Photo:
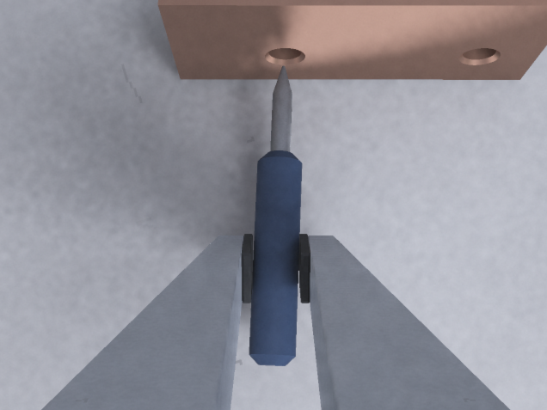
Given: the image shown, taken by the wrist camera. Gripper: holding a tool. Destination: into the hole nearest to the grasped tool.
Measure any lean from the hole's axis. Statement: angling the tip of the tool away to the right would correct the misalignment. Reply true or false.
false
